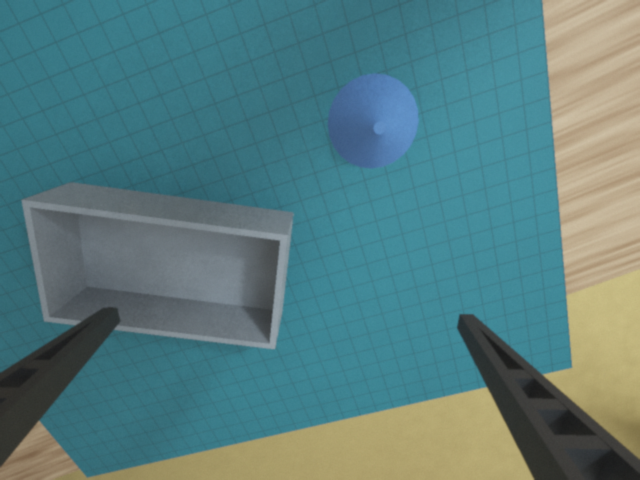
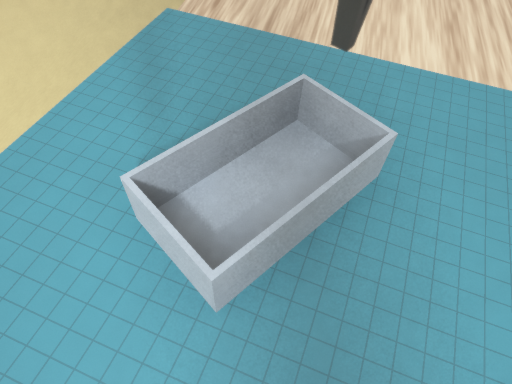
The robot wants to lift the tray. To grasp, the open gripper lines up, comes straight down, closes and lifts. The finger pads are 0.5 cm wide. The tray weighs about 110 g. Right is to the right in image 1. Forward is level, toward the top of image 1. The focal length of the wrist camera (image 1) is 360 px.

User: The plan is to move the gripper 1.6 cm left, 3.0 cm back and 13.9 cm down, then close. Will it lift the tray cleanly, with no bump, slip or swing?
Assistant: Yes.
